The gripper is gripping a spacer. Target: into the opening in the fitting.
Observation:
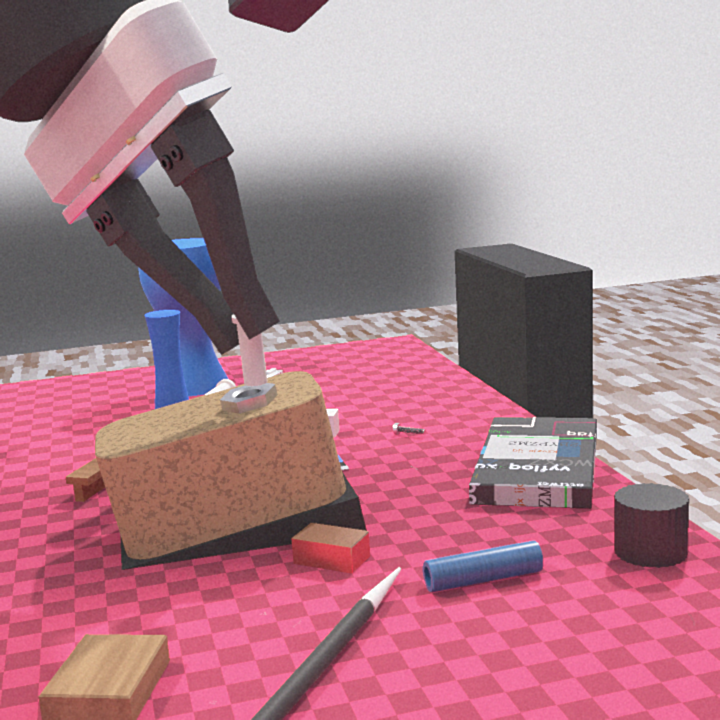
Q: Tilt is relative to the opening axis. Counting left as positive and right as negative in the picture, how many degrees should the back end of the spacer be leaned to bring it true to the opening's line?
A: 8°

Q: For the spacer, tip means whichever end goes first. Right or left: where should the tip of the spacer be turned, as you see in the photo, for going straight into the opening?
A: right

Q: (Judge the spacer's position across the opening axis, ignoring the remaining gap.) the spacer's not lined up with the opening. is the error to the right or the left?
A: to the right

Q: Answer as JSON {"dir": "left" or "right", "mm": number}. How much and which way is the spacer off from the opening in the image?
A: {"dir": "right", "mm": 4.0}

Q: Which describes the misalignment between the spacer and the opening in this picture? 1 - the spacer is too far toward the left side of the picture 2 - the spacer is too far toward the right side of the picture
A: 2
